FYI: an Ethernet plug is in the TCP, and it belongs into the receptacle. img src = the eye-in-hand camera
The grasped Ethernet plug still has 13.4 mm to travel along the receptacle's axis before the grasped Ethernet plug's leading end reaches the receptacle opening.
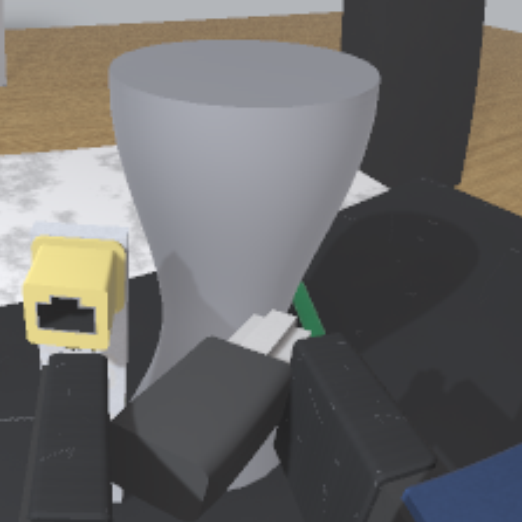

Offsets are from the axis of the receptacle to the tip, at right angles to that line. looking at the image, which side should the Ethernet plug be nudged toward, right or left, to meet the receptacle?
left

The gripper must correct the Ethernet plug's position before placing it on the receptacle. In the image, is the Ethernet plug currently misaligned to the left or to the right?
To the right

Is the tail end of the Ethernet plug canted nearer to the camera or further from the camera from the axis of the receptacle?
nearer

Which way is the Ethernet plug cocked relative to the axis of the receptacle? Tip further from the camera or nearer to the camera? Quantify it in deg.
further, 8 degrees
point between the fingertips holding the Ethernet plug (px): (196, 407)

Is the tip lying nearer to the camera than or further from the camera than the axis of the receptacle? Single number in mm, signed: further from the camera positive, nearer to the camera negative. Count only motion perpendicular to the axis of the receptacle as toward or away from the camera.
-8.0

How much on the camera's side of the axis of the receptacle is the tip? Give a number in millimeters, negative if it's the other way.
8.0
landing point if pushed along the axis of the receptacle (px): (270, 294)
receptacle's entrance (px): (65, 318)
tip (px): (279, 336)

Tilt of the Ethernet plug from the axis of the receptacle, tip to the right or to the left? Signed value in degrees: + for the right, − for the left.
32
